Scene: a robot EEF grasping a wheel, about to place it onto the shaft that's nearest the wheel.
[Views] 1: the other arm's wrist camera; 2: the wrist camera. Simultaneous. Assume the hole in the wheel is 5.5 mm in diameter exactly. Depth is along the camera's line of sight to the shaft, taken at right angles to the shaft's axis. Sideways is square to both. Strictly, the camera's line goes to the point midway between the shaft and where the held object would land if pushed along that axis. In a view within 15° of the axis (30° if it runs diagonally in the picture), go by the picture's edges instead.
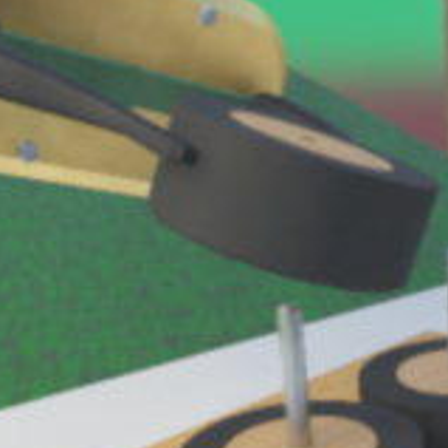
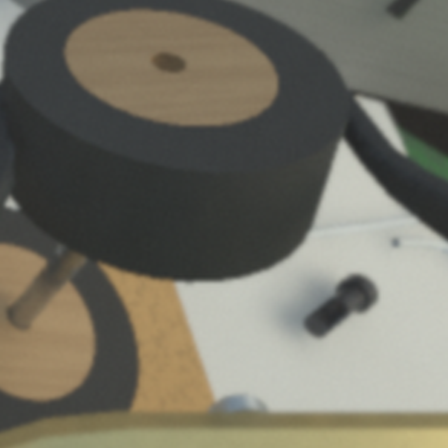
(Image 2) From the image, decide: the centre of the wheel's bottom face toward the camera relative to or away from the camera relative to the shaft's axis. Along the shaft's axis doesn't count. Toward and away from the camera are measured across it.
away

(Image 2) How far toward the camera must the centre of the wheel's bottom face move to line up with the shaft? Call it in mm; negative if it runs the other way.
+6

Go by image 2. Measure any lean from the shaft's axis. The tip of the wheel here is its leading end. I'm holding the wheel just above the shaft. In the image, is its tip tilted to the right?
Yes

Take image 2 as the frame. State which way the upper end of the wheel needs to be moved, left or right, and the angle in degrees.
Right, 21 degrees
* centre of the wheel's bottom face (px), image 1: [280, 244]
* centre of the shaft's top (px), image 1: [289, 304]
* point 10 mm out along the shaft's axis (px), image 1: [284, 256]
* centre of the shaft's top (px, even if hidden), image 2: [92, 229]
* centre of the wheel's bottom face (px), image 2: [148, 167]
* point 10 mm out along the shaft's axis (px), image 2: [120, 197]
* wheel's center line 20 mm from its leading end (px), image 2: [167, 68]
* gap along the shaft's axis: 14 mm
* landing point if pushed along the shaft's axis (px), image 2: [108, 213]
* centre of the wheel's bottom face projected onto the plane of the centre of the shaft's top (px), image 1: [286, 313]

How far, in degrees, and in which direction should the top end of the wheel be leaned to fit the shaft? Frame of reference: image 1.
21° to the left
